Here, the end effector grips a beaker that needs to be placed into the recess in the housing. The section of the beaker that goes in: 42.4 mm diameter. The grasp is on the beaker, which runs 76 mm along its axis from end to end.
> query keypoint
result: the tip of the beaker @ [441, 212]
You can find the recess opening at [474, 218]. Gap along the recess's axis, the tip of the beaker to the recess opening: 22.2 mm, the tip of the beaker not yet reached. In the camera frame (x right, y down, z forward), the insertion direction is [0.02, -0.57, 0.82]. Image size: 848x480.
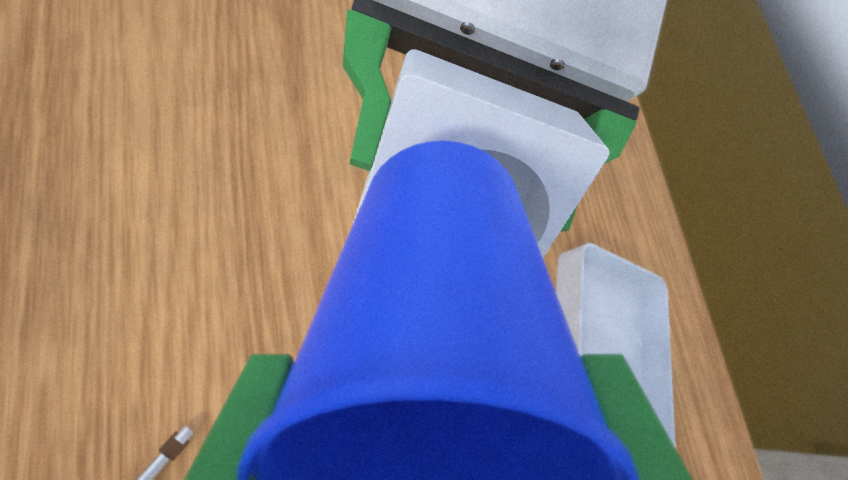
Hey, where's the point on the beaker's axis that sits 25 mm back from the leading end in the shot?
[440, 270]

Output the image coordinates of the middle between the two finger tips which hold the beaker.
[435, 371]

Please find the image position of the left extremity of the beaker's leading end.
[367, 218]

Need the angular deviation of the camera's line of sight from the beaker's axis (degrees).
33°

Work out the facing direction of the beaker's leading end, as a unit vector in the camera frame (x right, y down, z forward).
[0.04, -0.59, 0.80]

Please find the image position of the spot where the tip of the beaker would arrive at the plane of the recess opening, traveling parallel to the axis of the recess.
[440, 176]

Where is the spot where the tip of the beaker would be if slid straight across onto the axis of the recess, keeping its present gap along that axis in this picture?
[480, 258]

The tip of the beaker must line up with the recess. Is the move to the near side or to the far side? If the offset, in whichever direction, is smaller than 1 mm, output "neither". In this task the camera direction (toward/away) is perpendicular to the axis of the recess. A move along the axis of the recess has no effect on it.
far side

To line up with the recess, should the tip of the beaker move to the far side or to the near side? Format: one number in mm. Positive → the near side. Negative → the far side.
-17.2

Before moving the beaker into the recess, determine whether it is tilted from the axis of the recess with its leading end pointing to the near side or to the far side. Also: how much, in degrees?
near side, 1°
